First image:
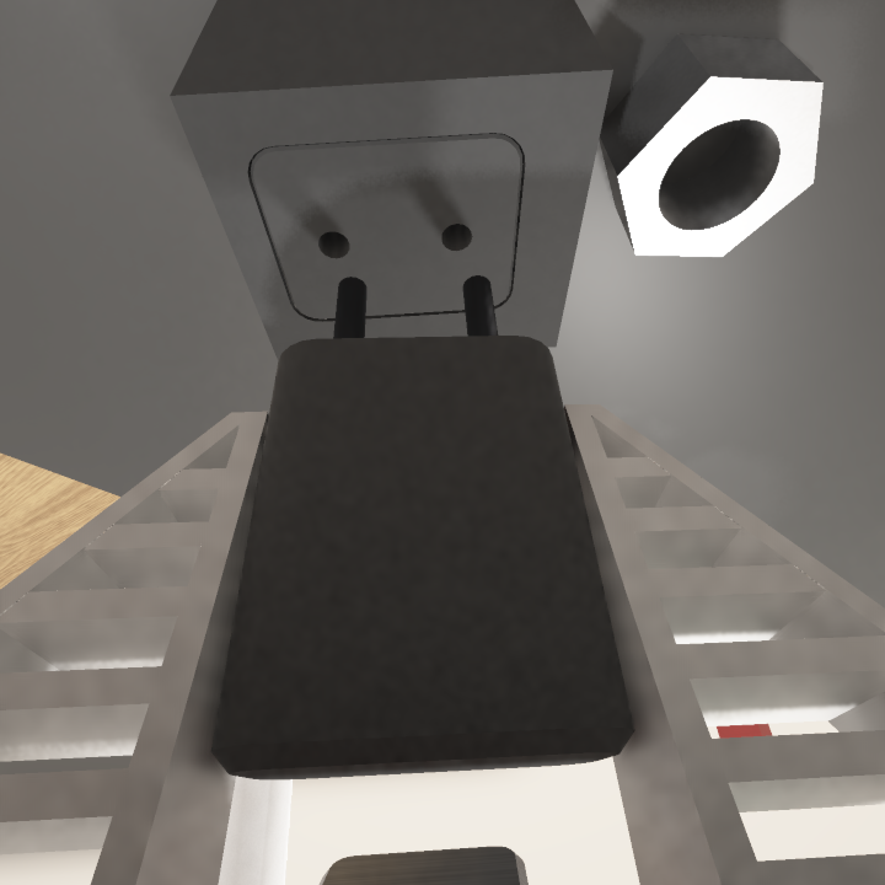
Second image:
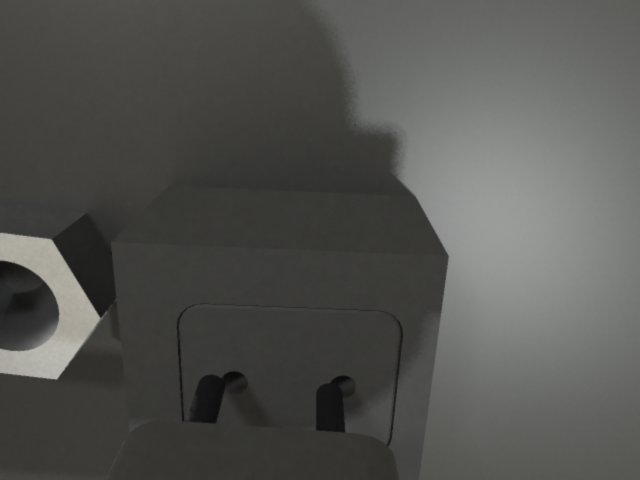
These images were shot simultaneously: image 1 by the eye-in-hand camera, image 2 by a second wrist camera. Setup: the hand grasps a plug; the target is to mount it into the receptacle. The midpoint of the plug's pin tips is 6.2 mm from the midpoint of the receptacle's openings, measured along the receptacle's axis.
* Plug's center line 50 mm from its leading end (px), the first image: (423, 611)
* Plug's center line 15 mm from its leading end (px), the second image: (262, 454)
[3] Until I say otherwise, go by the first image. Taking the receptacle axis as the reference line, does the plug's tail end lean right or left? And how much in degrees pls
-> Left, 1°
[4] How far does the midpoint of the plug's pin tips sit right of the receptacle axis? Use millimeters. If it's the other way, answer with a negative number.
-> 2.8
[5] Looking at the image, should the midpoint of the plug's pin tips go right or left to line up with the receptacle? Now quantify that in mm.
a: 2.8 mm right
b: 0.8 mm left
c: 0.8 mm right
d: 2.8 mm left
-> d
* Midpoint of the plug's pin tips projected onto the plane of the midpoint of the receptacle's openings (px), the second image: (274, 366)
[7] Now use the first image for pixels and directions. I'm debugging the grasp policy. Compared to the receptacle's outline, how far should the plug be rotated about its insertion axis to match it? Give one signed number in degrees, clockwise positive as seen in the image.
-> -3°
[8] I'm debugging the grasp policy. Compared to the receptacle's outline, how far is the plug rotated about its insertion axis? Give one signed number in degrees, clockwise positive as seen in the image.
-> 3°
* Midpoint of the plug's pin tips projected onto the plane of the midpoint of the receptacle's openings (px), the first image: (413, 260)
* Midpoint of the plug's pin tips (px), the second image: (271, 388)
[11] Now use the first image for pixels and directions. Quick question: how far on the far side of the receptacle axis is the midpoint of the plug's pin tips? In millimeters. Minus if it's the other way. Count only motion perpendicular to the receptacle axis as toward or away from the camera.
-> 3.5
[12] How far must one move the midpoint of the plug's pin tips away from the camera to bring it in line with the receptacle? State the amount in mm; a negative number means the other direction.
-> -3.5
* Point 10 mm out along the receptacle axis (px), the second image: (284, 422)
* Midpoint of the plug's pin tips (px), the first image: (415, 285)
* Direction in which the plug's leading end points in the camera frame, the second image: [-0.01, -0.35, 0.93]
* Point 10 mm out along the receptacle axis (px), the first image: (396, 283)
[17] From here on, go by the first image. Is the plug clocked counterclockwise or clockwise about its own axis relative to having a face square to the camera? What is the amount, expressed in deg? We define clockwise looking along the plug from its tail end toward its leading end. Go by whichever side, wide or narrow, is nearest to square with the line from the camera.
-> 0°
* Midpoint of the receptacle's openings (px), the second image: (288, 384)
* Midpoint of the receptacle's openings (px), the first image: (395, 241)
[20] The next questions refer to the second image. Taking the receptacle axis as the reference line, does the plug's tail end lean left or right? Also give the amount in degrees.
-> Right, 1°
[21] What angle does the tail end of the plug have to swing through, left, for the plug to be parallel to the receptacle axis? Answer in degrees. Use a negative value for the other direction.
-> 1
